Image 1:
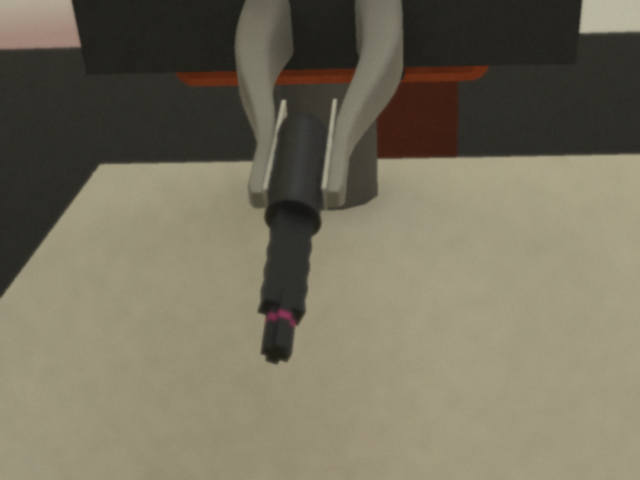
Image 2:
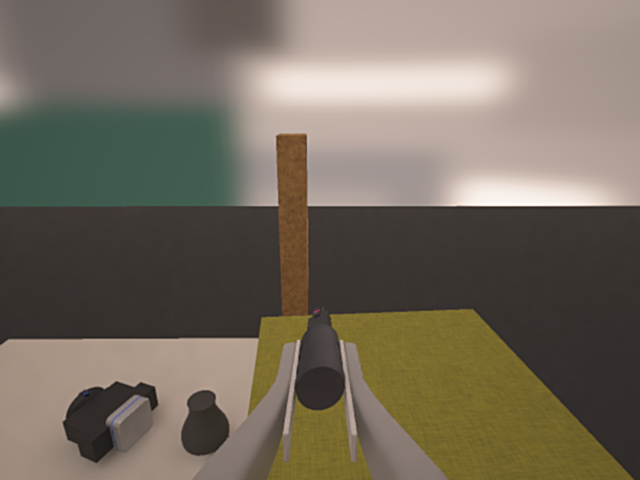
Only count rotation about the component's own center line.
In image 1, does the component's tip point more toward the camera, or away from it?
Toward
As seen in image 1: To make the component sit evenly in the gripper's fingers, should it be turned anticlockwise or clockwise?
Anticlockwise
